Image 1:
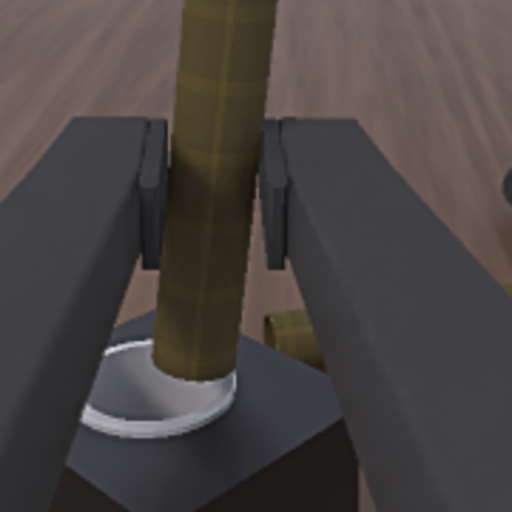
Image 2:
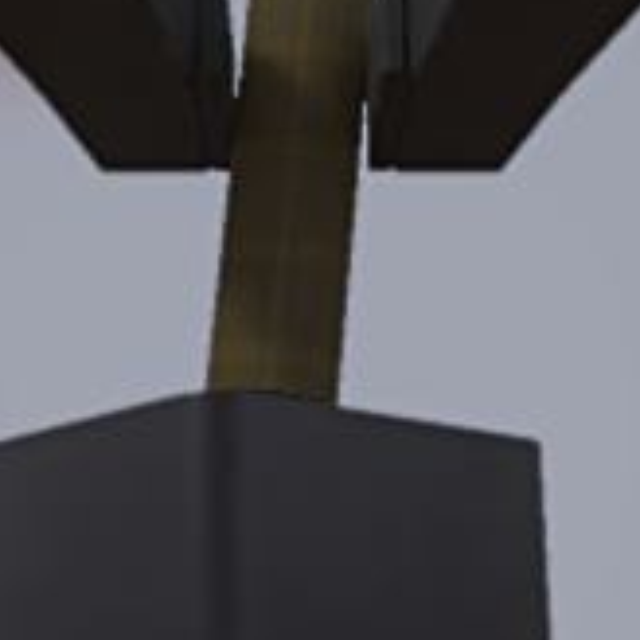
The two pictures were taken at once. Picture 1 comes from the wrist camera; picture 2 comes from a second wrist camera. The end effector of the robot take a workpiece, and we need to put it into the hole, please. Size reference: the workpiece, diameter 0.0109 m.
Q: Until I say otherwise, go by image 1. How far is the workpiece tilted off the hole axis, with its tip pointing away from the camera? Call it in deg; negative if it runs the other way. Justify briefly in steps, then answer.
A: If it were straight, the workpiece would be seen about 60° from end-on
It's seen about 61° from end-on
Its tail end leans 61 - 60 = 1° farther from the camera, so its tip points closer to the camera
Answer: -1

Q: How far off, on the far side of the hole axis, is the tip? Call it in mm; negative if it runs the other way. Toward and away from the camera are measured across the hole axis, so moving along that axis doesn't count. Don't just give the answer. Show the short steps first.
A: Image 1: tip at (193, 359), hole at (151, 380)
Image 2: tip at (270, 404), hole at (203, 444)
Let g be the gap along the axis, d the offset away from image 1's camera, and s the offset to the right in image 1
s ≈ 5.5 mm
In image 1 it looks 2.3 mm out along the axis: 0.86 g + 0.51 d - 0.01 s = 2.3
In image 2 it looks 3.2 mm out along the axis: 0.99 g - 0.17 d = 3.2
Solving: g = 3.1 mm, d = -0.6 mm
Answer: -0.6

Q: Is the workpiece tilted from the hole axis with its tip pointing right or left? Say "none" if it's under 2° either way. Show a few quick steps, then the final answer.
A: Tip at (193, 359)
30 mm back along its center line: (216, 137)
If it were straight, that would be at (187, 137)
The difference has a component of 29.7 px right
At about 8.32 px/mm, that's 29.7 / 8.32 = 3.6 mm
Its tail end leans asin(3.6 / 30) = 7° that way, so its tip points left
Answer: Left

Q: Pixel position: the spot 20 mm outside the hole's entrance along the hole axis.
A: (145, 237)

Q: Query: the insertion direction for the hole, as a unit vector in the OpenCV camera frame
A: [0.02, 0.96, 0.29]

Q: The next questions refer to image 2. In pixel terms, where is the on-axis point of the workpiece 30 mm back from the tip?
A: (305, 62)

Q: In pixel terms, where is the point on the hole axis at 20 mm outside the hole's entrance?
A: (200, 208)

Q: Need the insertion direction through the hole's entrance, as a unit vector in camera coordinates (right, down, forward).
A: [0.02, 0.98, -0.18]

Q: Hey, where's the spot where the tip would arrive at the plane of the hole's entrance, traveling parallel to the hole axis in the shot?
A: (271, 441)

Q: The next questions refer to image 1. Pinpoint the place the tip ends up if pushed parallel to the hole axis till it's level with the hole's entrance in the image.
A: (194, 380)

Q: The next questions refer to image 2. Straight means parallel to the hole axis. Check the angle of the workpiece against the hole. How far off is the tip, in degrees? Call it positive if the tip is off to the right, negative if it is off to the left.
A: -7°

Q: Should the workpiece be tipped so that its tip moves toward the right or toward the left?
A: Its tip should move toward the right.
